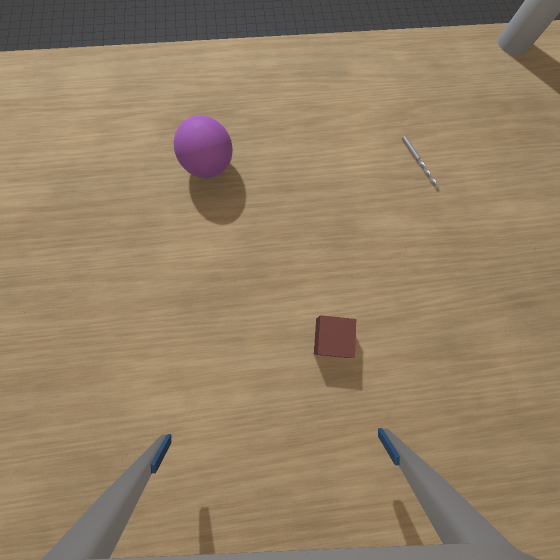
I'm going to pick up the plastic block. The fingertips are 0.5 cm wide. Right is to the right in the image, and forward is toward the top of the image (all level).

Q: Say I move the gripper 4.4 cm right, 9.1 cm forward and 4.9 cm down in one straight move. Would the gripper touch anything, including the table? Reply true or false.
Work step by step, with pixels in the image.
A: Path of the gripper's tip: (276, 435) to (334, 281)
Height above the table: 3.7 cm to -1.2 cm
After 8.4 cm, a finger hits the table at (247, 314).
Answer: true
